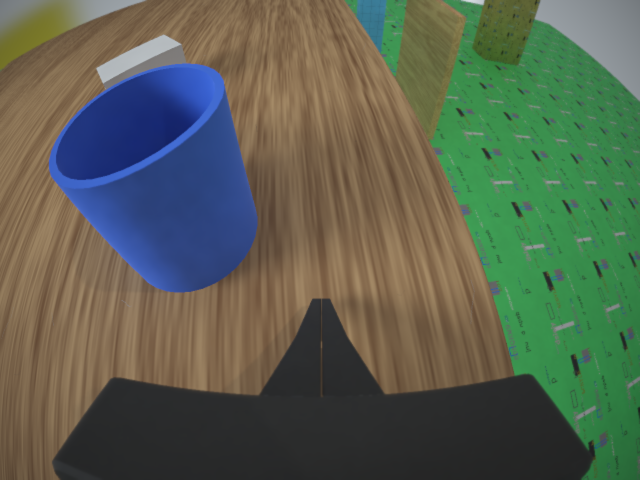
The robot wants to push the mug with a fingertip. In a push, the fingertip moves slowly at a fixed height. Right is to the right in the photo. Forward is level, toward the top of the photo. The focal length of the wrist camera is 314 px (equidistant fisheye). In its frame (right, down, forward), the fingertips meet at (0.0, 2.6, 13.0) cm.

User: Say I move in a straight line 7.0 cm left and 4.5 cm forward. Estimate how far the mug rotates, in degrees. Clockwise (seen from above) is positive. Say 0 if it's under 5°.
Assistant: 0

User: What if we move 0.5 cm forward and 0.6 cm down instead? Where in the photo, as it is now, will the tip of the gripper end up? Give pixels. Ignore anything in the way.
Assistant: (321, 295)

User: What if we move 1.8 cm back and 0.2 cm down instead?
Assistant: (321, 344)

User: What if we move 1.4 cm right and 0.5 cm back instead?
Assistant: (354, 312)
